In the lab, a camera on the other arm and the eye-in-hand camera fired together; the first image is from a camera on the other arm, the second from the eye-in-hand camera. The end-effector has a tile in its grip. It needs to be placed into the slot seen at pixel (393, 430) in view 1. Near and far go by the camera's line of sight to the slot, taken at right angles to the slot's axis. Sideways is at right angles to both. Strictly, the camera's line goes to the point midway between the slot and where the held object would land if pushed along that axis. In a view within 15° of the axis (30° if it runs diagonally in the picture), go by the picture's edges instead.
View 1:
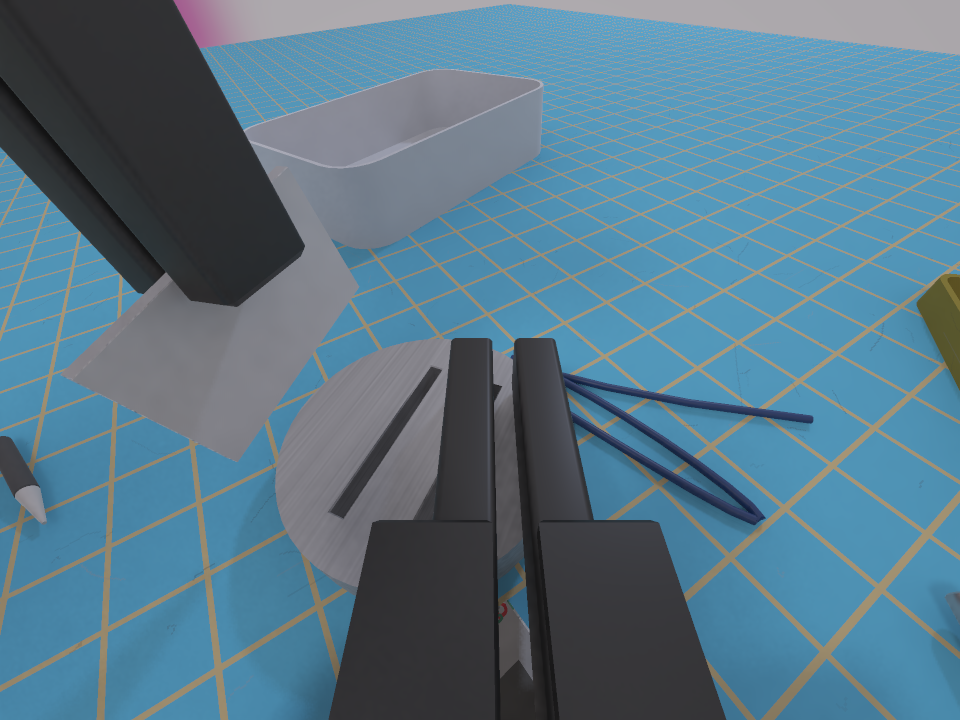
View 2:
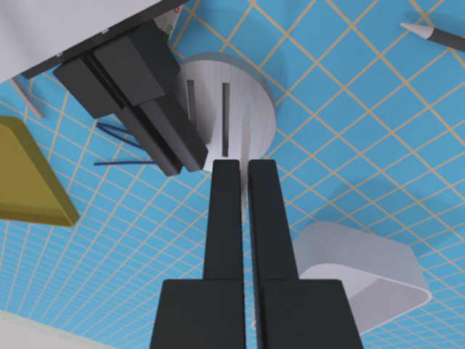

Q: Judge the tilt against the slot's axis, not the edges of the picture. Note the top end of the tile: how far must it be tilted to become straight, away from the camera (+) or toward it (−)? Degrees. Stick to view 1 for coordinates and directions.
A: 5°
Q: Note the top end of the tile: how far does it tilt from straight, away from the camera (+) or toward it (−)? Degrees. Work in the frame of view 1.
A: -5°
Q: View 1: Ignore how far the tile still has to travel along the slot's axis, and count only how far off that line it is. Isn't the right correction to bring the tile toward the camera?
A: Yes
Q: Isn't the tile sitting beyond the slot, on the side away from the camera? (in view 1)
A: Yes
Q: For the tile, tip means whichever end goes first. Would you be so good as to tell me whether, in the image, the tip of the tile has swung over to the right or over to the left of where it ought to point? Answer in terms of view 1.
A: It has swung 10° over to the right.
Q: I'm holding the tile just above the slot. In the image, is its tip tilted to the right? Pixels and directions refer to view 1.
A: Yes
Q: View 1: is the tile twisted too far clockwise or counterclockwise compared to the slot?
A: counterclockwise
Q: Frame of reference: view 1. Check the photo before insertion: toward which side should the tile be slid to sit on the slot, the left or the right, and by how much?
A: The right, 15.8 mm
